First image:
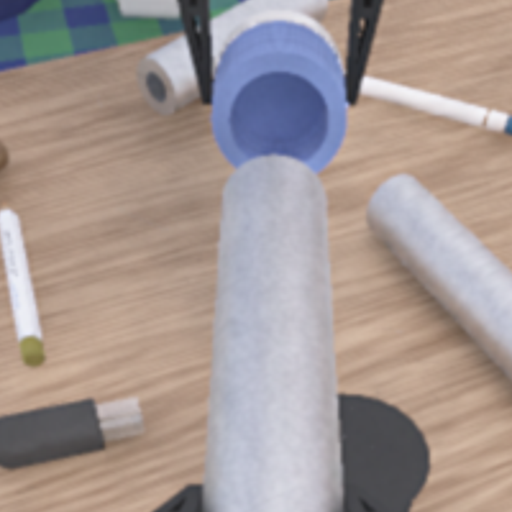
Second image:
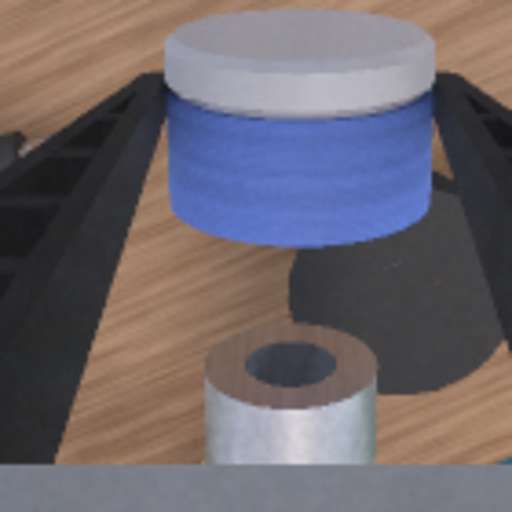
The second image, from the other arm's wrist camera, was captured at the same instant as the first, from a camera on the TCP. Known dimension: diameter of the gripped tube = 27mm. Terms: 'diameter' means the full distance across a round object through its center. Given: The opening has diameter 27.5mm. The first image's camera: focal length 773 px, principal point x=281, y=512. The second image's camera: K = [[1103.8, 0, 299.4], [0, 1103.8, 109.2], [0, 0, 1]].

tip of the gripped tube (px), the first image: x=274, y=203
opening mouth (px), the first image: x=279, y=122
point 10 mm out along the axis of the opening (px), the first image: x=279, y=143
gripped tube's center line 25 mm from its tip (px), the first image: x=273, y=267
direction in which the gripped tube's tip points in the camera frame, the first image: [0.00, -0.83, 0.55]
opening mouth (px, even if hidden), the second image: x=299, y=195
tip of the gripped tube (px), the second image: x=290, y=363
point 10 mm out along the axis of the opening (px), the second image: x=299, y=260
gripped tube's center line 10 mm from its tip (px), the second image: x=291, y=420
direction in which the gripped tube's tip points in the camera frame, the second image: [0.00, -0.96, -0.27]
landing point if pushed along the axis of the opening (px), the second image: x=290, y=184
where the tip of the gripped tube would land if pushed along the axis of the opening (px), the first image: x=274, y=139
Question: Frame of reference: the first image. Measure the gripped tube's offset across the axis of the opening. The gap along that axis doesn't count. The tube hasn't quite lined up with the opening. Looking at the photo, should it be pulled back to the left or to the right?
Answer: It should be pulled back to the right.
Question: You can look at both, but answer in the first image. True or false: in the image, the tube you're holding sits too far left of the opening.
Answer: True
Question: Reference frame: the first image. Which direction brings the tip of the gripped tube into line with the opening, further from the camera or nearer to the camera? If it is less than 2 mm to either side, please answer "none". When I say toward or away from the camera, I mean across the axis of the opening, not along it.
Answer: nearer
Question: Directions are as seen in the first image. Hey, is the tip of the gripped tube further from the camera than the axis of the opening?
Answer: yes
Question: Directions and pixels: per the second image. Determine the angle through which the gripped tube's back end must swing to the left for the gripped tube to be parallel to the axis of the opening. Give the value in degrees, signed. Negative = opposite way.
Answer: 0
